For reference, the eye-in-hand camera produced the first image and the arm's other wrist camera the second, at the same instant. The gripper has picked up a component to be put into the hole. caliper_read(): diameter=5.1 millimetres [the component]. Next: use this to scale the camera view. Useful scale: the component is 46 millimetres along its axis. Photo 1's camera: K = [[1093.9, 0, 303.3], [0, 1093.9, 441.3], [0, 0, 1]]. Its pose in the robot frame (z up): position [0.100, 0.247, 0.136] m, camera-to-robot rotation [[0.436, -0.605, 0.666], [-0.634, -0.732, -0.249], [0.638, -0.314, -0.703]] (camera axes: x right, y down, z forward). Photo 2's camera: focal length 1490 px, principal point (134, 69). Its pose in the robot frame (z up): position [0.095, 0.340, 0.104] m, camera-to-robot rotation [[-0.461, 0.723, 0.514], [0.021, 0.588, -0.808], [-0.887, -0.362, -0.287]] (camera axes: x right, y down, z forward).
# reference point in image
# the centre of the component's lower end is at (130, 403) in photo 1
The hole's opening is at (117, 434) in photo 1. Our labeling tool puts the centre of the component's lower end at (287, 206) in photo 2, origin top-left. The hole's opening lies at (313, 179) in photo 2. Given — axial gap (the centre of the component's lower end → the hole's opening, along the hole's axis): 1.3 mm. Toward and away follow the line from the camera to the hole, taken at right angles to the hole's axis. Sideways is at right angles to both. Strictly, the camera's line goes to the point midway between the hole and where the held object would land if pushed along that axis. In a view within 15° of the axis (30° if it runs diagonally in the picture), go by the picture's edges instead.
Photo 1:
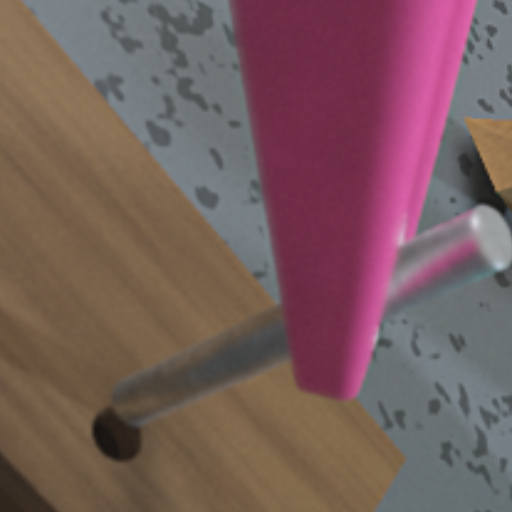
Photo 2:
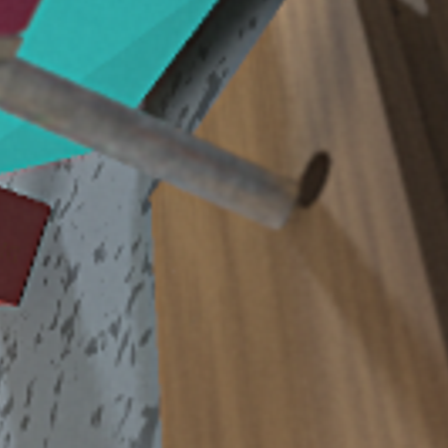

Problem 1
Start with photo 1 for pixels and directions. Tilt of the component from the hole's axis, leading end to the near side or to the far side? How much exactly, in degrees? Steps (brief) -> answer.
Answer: If it were straight, the component would be seen about 38° from end-on
It's seen about 41° from end-on
Its back end leans 41 - 38 = 3° to the far side, so its leading end points to the near side
Answer: near side, 3°
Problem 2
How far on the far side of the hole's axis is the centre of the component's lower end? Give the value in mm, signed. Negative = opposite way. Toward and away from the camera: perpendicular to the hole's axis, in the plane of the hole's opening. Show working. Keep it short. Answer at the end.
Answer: Photo 1: leading end at (130, 403), hole at (117, 434)
Photo 2: leading end at (287, 206), hole at (313, 179)
Let g be the gap along the axis, d the offset away from photo 1's camera, and s the offset downward in photo 1
s ≈ -2.0 mm
In photo 1 it looks 2.9 mm out along the axis: 0.6 g + 0.8 d + 0.01 s = 2.9
In photo 2 it looks 1.4 mm out along the axis: 0.91 g + 0.3 d + 0.29 s = 1.4
Solving: g = 1.3 mm, d = 2.7 mm
Answer: 2.7
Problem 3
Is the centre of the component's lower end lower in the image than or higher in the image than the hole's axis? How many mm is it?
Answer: higher, 2.0 mm
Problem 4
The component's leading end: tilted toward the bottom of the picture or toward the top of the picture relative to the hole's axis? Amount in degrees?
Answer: up, 5°
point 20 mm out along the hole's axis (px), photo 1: (231, 364)
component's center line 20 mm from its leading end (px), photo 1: (261, 343)
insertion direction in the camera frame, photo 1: [-0.64, 0.31, 0.70]
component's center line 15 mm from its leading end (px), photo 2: (146, 143)
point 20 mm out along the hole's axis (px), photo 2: (126, 104)
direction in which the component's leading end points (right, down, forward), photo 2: [0.89, 0.40, 0.20]
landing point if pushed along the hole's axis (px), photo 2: (298, 210)
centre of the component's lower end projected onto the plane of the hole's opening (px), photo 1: (124, 407)
